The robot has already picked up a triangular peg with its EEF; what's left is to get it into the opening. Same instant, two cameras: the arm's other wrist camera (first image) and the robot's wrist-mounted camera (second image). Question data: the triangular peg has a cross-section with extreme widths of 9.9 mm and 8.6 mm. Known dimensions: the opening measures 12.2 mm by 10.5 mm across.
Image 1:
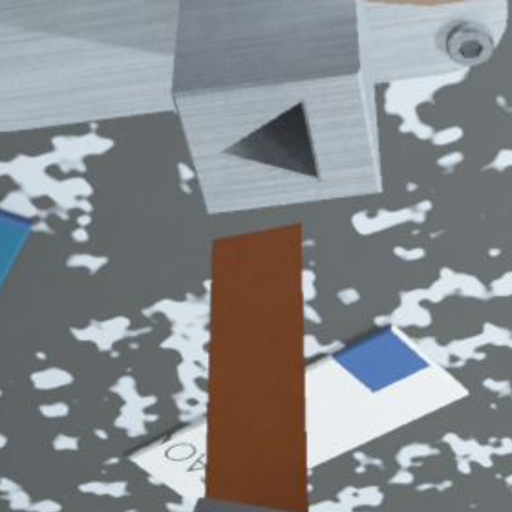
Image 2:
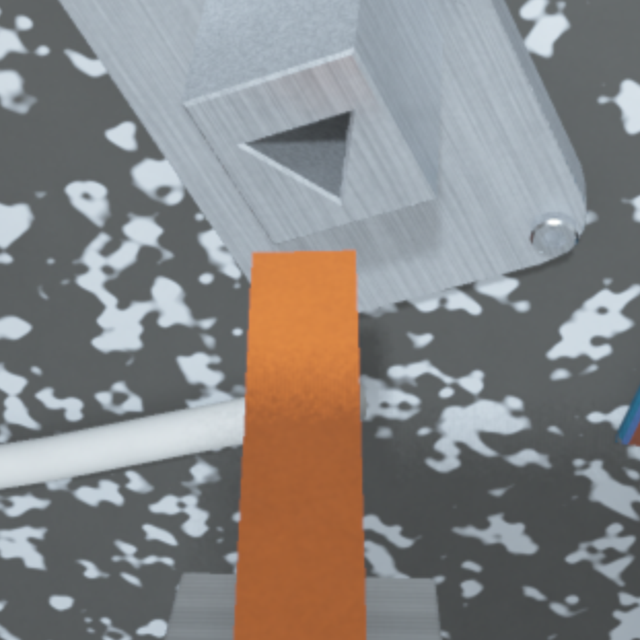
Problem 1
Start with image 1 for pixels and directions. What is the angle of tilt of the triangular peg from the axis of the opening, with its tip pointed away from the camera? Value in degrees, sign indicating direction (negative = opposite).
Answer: -5
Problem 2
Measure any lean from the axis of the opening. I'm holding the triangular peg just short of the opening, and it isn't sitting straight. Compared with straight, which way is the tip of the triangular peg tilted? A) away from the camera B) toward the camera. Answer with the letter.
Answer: B
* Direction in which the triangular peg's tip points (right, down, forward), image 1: [-0.04, -0.72, 0.69]
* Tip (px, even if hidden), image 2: x=304, y=270
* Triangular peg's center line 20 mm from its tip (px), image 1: x=264, y=404
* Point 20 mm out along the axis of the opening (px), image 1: x=279, y=274
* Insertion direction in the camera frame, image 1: [-0.03, -0.66, 0.75]
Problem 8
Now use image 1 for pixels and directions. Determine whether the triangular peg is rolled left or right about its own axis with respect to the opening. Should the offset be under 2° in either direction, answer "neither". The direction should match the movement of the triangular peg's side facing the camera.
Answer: Right
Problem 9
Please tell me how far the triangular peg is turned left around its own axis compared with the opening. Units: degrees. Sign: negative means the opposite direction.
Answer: -24
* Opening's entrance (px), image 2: x=311, y=154
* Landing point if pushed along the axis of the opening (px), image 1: x=265, y=148
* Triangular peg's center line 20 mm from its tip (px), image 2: x=303, y=428
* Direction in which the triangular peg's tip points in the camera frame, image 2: [-0.06, -0.61, 0.79]
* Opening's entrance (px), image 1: x=280, y=146
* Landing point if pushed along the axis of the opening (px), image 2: x=318, y=165
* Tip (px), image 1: x=264, y=244
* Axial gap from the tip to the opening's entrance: 15.4 mm
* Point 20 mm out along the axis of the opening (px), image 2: x=292, y=293
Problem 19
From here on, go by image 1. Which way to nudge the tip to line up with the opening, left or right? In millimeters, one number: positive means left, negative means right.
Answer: -1.7
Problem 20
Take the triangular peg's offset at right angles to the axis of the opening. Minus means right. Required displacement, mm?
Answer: -1.7 mm
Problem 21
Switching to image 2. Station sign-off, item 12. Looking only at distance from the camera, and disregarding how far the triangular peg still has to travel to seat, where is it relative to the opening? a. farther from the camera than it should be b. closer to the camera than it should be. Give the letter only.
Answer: a
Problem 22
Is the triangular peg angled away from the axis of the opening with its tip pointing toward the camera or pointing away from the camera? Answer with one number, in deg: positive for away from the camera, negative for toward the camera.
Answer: 2
